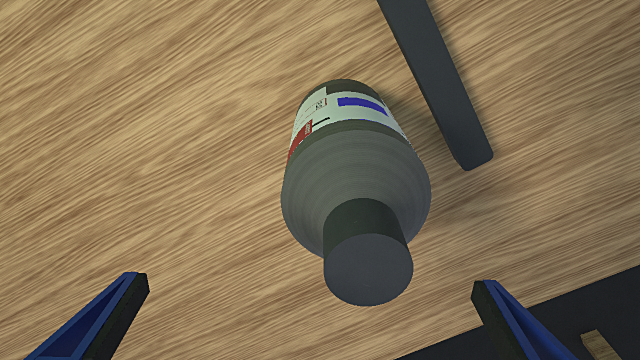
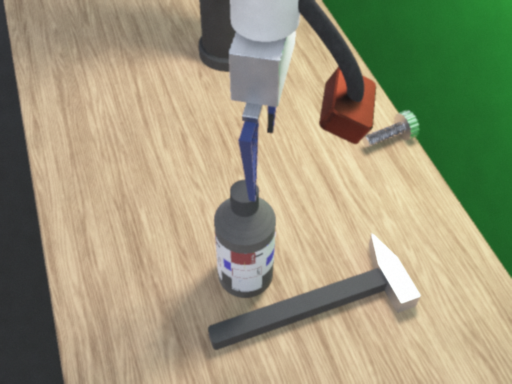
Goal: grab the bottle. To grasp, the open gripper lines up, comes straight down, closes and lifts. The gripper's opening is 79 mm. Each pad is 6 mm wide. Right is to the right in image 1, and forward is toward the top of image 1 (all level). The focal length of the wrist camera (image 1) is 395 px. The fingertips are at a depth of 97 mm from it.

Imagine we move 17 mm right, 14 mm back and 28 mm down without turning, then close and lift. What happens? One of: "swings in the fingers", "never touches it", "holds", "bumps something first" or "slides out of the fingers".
holds
